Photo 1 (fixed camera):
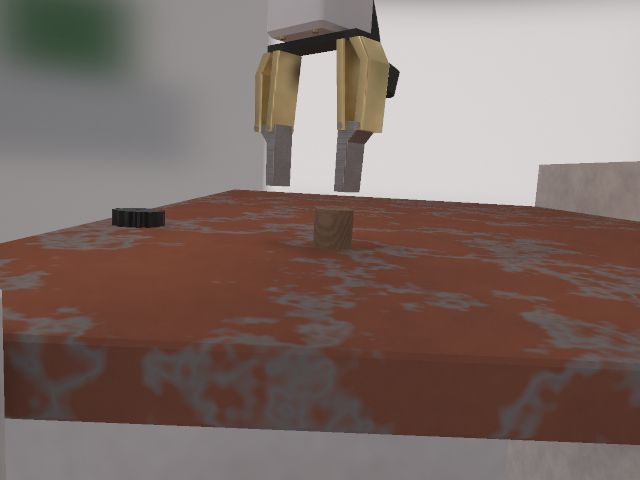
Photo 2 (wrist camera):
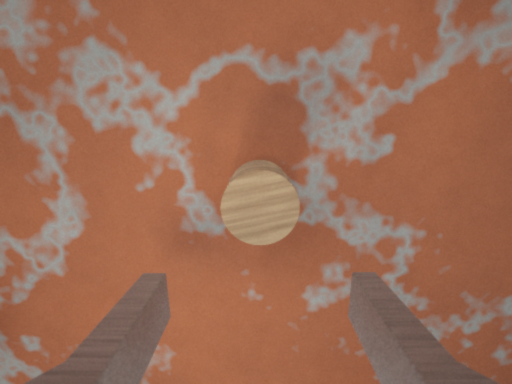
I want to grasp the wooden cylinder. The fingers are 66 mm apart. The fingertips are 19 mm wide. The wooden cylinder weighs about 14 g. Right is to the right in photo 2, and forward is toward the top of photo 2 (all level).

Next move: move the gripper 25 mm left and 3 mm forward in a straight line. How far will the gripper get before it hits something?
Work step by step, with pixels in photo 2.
Path of the gripper's tip: [258, 295] to [189, 289]
Height above the table: 47 mm to 47 mm
Nothing is in the way.
Answer: All the way
